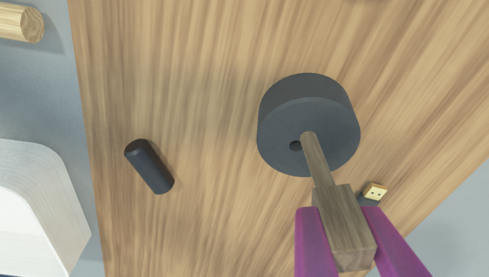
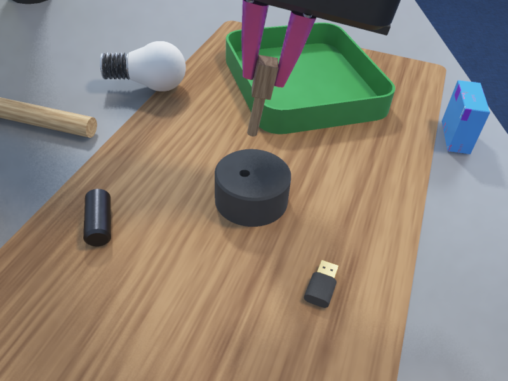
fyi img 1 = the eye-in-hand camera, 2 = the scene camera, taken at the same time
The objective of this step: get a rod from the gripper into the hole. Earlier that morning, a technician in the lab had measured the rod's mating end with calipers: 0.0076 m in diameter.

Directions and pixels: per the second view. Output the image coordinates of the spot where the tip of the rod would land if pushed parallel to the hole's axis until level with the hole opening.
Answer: (250, 154)
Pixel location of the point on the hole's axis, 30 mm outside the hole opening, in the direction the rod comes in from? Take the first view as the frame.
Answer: (299, 186)
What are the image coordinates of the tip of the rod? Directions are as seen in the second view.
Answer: (252, 133)
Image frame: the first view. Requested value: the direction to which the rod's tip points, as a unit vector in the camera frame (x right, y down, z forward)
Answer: [-0.05, -0.62, 0.78]
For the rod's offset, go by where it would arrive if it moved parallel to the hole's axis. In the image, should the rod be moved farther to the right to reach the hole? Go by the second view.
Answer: No
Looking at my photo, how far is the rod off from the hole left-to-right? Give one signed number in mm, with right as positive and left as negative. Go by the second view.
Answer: +4.1 mm
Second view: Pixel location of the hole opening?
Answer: (244, 173)
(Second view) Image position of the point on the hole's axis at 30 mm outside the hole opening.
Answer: (246, 141)
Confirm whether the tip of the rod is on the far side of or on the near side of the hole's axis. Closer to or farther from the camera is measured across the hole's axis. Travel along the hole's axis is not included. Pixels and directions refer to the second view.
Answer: far side
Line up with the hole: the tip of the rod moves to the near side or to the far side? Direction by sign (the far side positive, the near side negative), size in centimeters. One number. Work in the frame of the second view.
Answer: -2.20
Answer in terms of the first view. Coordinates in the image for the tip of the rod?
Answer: (307, 137)
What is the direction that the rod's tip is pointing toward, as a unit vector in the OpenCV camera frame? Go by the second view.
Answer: [-0.18, 0.70, 0.70]
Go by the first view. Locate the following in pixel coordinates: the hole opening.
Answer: (296, 146)
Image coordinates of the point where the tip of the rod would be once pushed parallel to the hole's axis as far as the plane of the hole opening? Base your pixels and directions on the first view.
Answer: (304, 113)
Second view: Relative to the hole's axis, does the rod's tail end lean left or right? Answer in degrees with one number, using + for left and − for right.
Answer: -8
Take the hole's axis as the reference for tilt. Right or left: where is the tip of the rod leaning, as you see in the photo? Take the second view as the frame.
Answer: left
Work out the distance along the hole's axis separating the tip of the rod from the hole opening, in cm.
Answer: 2.04 cm
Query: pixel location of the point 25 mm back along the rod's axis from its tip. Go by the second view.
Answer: (258, 105)
